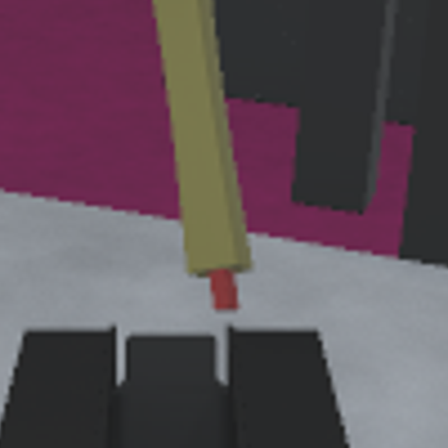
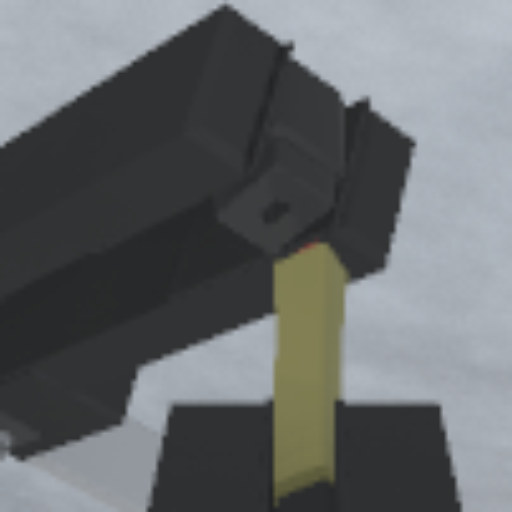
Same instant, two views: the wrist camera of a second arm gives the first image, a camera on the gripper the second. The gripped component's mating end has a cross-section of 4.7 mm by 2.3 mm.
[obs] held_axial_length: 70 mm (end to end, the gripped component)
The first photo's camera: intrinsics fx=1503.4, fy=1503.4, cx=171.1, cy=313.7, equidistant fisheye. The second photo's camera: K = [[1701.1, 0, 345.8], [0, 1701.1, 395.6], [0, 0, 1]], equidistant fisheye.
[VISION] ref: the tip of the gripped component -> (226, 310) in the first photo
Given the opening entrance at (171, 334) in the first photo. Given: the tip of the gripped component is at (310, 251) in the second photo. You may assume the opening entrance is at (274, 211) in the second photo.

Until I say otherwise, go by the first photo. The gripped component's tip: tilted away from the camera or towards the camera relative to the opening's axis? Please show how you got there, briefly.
If it were straight, the gripped component would be seen about 89° from end-on
It's seen about 96° from end-on
Its tail end leans 96 - 89 = 7° away from the camera, so its tip points towards the camera
Final answer: towards
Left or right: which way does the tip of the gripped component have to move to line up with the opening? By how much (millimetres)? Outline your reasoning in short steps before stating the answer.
Tip at (226, 310), opening at (171, 334)
Gap along the axis ≈ 3.0 mm
Pushed straight in, it lands at (226, 334)
Its miss has a component of 54.4 px right
Scale that way ≈ 8.02 px/mm
Offset = 54.4 / 8.02 = 6.8 mm
Final answer: 6.8 mm left
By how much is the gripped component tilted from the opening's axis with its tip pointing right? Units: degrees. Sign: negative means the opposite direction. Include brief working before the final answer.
Tip at (226, 310)
30 mm back along its center line: (193, 78)
If it were straight, that would be at (225, 70)
The difference has a component of 31.7 px left
At about 7.9 px/mm, that's 31.7 / 7.9 = 4.0 mm
Its tail end leans asin(4.0 / 30) = 8° that way, so its tip points right
Final answer: 8
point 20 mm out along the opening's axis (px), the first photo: (171, 173)
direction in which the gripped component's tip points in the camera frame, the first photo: [0.13, 0.99, -0.11]
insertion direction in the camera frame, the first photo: [0.00, 1.00, 0.01]
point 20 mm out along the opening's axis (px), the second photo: (272, 317)
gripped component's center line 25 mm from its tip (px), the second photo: (308, 361)
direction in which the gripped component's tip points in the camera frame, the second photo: [-0.01, -0.62, 0.78]
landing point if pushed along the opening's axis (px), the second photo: (310, 236)
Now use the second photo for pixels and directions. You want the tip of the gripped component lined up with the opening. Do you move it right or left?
left
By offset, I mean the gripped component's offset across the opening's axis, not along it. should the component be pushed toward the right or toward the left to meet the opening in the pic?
toward the left
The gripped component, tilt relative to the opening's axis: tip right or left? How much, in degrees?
1 degree right
